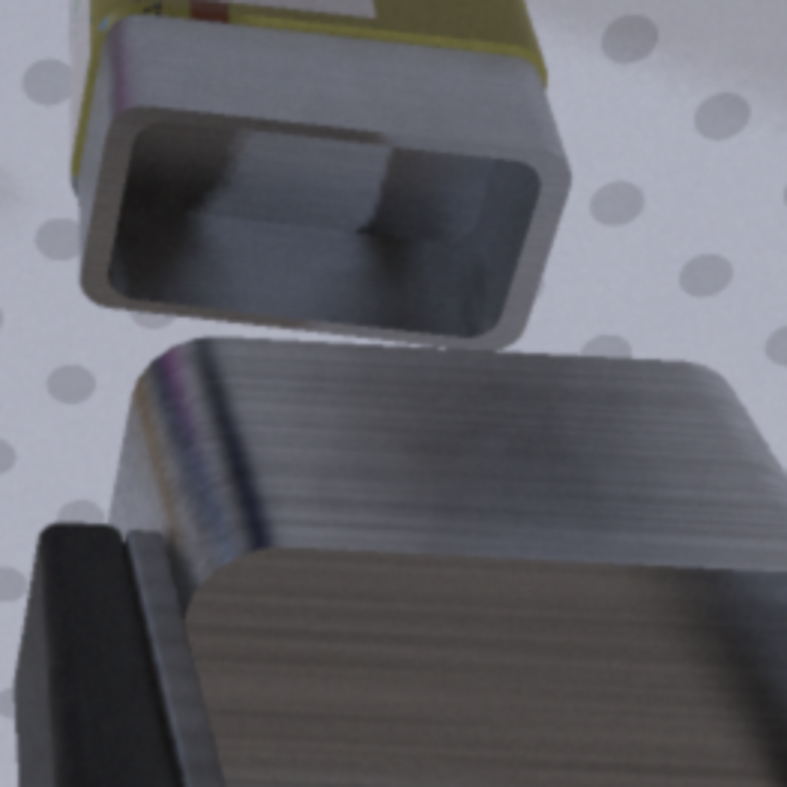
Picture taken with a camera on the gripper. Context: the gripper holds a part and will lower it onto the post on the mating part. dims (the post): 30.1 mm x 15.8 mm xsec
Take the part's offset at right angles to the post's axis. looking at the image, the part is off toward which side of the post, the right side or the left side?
the right side

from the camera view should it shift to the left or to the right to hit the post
to the left

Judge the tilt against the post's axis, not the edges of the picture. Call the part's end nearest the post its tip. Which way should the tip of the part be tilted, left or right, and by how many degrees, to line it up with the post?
Right, 6.9 degrees

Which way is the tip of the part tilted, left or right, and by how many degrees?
Left, 6.9 degrees

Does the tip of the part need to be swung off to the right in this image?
Yes.
